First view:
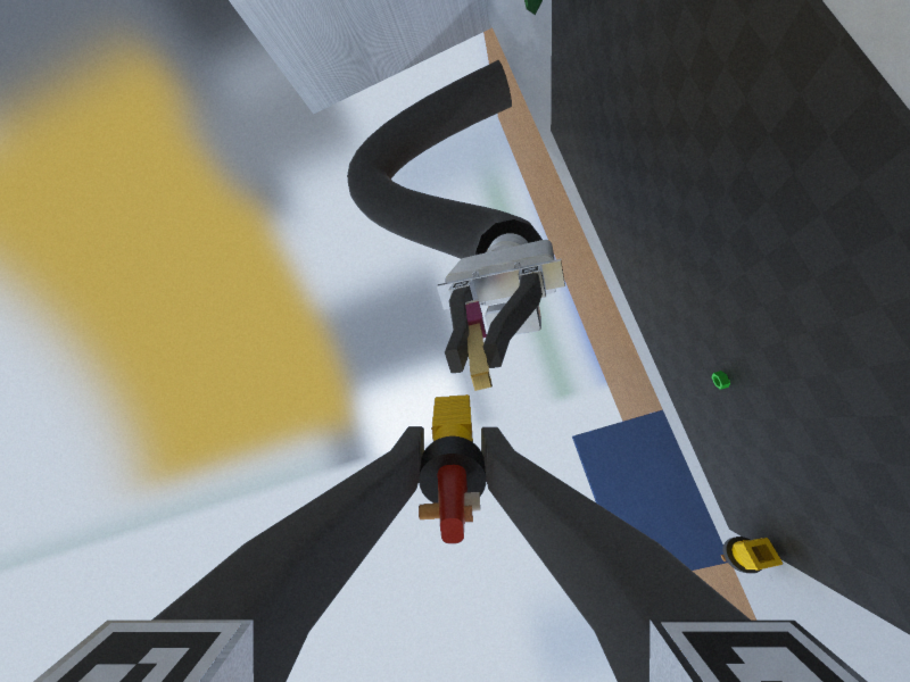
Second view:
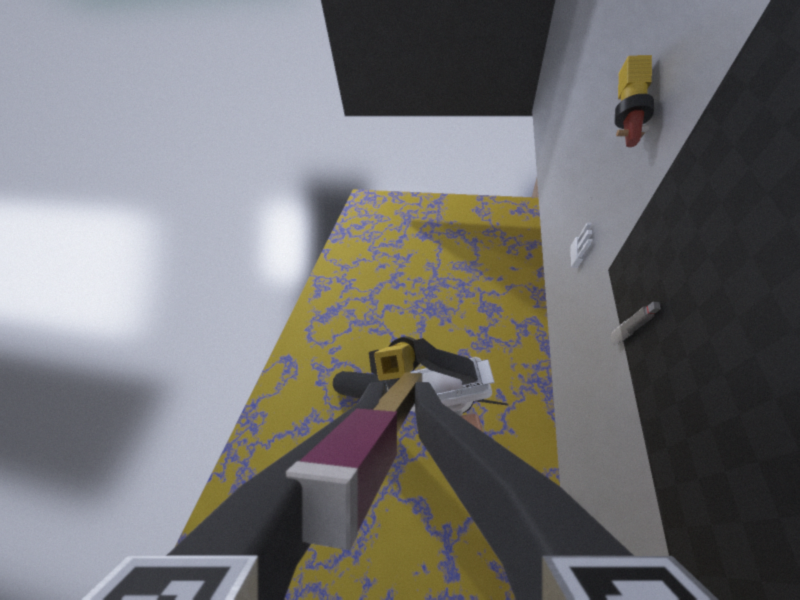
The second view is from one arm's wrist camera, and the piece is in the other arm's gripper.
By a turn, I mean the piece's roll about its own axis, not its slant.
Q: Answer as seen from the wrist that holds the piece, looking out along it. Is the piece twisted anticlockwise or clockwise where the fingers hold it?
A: anticlockwise
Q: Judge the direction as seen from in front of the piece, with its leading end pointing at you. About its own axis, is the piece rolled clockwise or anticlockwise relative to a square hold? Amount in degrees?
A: 5° clockwise
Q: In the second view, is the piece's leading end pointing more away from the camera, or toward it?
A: toward
